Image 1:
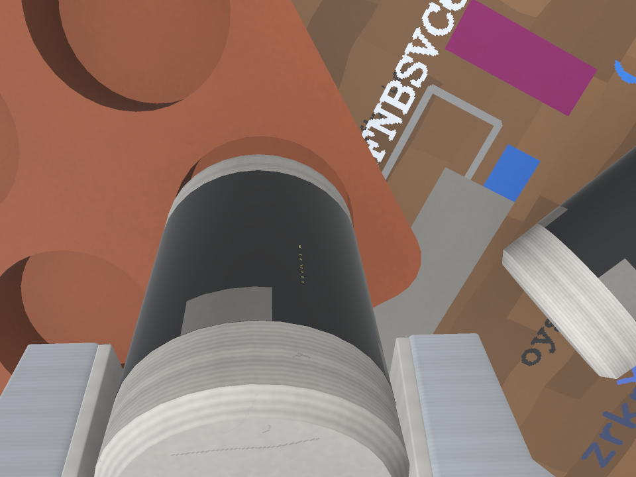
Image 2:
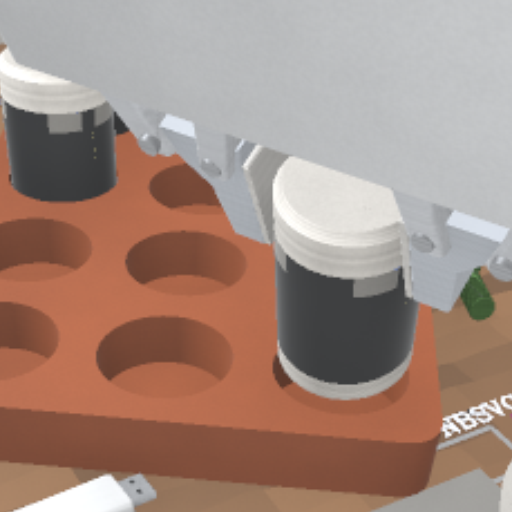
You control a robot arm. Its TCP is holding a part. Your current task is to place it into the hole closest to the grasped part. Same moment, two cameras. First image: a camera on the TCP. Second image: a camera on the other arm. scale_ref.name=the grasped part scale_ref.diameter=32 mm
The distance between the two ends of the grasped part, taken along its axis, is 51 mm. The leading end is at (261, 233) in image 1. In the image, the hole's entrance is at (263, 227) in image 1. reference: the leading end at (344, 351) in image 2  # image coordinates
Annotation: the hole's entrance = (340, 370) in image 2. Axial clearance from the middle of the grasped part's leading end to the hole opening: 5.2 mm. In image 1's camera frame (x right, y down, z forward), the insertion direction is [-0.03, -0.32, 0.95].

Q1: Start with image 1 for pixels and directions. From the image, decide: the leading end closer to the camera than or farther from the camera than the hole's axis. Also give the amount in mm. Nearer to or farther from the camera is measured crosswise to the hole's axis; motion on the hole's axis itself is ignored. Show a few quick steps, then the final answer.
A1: Image 1: leading end at (261, 233), hole at (263, 227)
Image 2: leading end at (344, 351), hole at (340, 370)
Let g be the gap along the axis, d the offset away from image 1's camera, and s the offset to the right in image 1
s ≈ -0.2 mm
In image 1 it looks 1.1 mm out along the axis: 0.31 g + 0.95 d = 1.1
In image 2 it looks 4.5 mm out along the axis: 0.8 g - 0.47 d - 0.37 s = 4.5
Solving: g = 5.2 mm, d = -0.5 mm
So: 0.5 mm closer

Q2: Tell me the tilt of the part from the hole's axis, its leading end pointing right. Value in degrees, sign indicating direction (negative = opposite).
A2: -6

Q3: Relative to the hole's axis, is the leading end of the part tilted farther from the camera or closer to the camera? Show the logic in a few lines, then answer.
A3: If it were straight, the part would be seen about 19° from end-on
It's seen about 33° from end-on
Its tail end leans 33 - 19 = 14° farther from the camera, so its leading end points closer to the camera
So: Closer

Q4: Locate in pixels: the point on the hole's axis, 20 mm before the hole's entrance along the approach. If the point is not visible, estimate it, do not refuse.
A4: (255, 267)

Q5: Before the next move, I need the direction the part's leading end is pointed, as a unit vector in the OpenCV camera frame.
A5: [-0.07, -0.55, 0.83]

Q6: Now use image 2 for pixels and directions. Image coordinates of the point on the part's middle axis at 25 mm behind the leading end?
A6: (348, 277)

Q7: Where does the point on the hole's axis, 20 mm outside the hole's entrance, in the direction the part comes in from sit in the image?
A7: (351, 300)

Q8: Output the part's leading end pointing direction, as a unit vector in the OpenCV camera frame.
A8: [0.05, 0.52, 0.85]

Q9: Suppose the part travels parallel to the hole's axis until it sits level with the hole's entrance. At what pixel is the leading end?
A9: (341, 369)

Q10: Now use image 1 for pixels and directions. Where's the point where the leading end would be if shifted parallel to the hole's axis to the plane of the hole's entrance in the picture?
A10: (263, 224)

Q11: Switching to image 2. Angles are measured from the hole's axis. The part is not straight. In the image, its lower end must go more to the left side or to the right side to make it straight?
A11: left

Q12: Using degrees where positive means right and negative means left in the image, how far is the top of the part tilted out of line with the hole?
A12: -3°
